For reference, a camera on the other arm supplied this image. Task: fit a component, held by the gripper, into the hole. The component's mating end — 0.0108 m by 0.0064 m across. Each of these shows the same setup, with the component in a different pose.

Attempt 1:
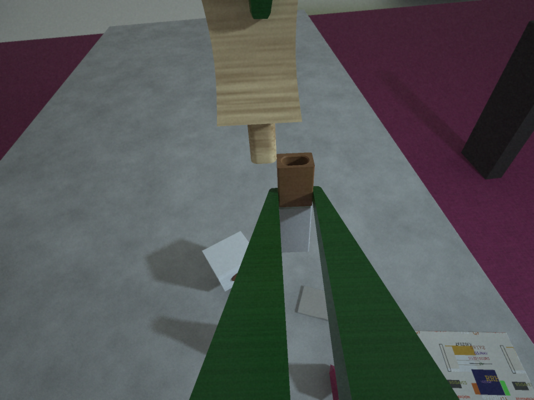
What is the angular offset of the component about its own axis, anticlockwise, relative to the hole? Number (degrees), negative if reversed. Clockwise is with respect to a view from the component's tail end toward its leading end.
-1
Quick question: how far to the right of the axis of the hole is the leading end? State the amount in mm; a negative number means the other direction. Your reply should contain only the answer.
-13.1
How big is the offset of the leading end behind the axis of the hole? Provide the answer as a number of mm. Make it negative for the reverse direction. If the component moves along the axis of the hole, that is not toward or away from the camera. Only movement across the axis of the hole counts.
-0.3
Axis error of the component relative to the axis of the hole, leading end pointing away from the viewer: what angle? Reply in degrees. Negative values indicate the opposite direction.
-7
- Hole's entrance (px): (295, 160)
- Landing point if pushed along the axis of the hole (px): (263, 161)
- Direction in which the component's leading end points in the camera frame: [0.06, 0.82, 0.57]

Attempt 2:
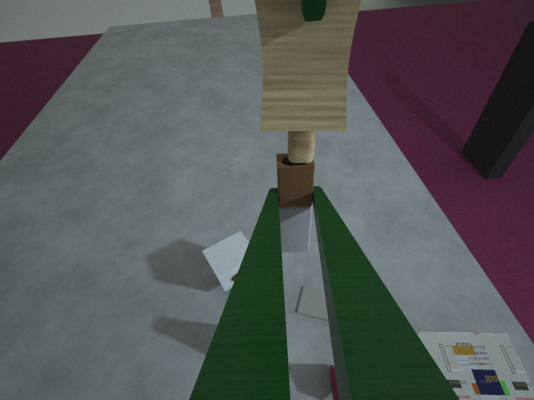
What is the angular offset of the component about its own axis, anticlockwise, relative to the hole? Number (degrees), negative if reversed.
-5
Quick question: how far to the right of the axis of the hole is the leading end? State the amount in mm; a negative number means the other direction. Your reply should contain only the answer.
+2.3
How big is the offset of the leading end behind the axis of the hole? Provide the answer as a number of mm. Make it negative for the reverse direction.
+0.2
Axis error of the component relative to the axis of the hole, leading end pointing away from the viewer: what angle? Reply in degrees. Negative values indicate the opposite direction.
+1
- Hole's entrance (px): (295, 160)
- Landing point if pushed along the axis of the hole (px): (300, 159)
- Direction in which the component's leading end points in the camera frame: [0.04, 0.73, 0.68]

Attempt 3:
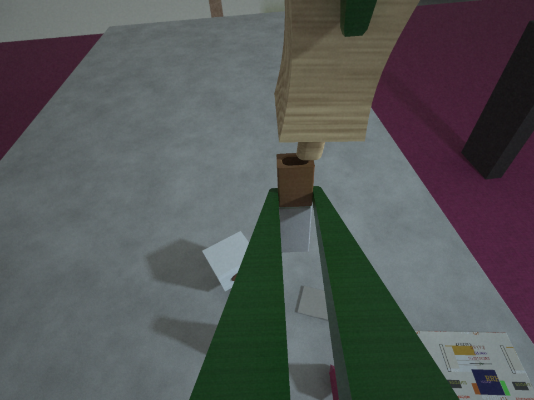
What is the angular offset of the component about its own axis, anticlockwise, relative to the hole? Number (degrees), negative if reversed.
+2
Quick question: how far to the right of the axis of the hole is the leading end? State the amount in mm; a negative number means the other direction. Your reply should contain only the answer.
+5.7
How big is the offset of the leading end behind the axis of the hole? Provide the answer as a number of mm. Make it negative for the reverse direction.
+2.5
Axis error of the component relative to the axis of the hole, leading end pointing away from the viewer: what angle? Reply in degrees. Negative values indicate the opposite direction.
+14
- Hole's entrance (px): (295, 160)
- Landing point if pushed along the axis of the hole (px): (308, 157)
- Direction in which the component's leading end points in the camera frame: [-0.03, 0.56, 0.83]

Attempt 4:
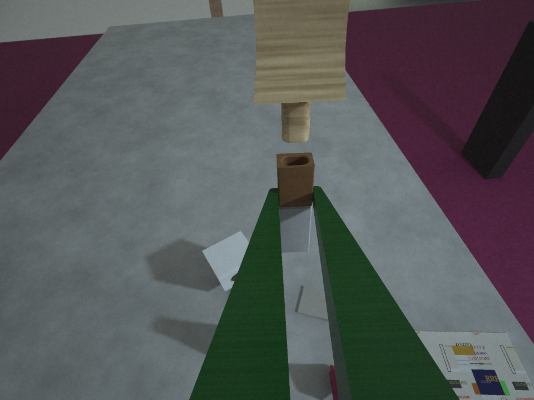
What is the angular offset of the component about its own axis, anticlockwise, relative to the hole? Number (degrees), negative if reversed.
0
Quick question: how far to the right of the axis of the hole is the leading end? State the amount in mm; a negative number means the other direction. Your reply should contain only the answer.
0.0
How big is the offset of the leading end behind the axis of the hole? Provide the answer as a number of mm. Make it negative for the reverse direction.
0.0
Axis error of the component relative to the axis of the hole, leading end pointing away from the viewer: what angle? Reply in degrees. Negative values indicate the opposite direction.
0
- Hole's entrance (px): (295, 160)
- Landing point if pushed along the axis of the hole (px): (295, 160)
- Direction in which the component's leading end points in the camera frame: [0.04, 0.75, 0.66]

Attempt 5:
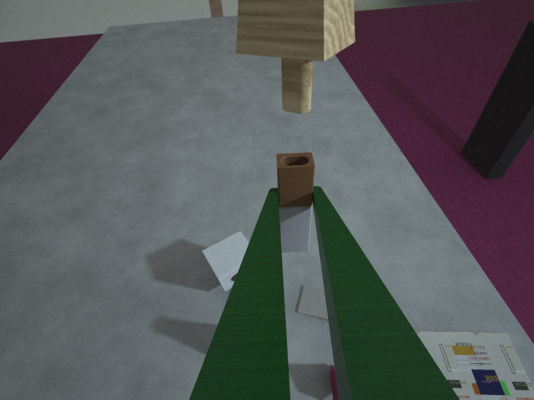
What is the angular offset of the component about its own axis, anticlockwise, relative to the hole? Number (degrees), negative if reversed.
-31
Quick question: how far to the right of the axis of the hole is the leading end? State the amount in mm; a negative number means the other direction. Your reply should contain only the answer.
+0.2
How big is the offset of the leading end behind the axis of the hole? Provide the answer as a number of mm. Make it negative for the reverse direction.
-1.9
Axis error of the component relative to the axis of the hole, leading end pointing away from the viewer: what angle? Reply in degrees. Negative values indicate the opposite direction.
-3
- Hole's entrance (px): (295, 160)
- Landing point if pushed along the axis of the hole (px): (295, 162)
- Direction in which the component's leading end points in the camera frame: [0.05, 0.78, 0.62]
